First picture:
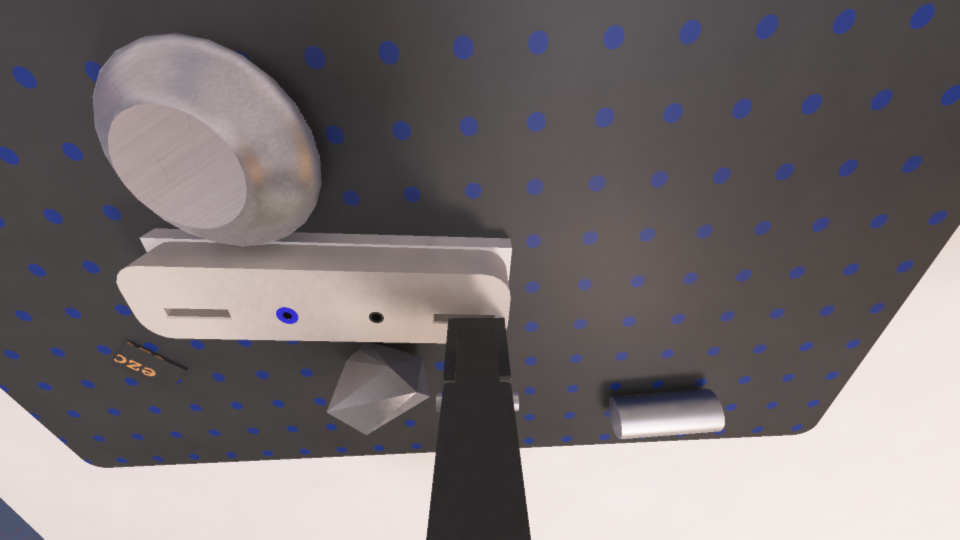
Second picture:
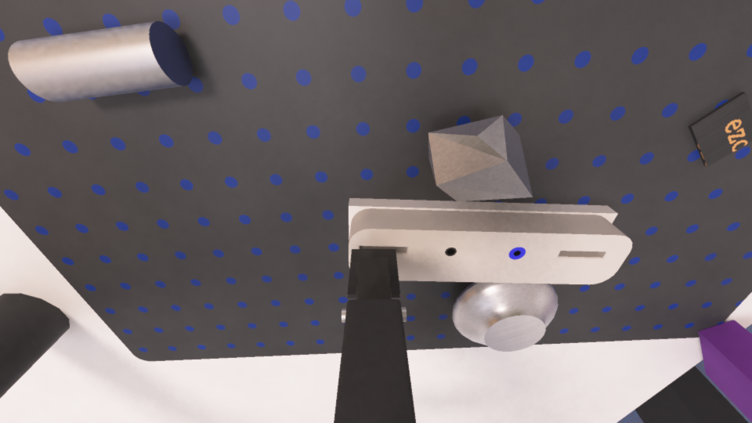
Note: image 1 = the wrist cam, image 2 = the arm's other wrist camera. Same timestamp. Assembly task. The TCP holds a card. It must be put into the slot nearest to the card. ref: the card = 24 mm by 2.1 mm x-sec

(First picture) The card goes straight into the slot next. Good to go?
Not yet. Twist the card 2° clockwise, as seen from its tail end. Move the card 5.4 mm left. Then push it straight in.
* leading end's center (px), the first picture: (476, 319)
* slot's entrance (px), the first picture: (463, 319)
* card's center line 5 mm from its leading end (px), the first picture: (476, 327)
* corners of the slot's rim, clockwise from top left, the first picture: (433, 314), (494, 316), (494, 323), (433, 322)
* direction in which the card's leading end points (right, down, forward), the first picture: [-0.02, -0.54, 0.84]
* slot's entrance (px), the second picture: (383, 250)
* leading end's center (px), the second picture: (373, 250)
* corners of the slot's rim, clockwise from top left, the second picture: (359, 246), (407, 247), (406, 253), (359, 252)
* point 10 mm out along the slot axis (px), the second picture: (384, 262)
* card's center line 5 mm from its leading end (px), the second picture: (373, 256)
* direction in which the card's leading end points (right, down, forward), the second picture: [-0.01, -0.54, 0.84]
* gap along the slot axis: 0.1 mm
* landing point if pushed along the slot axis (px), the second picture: (373, 250)
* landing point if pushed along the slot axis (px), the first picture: (476, 319)
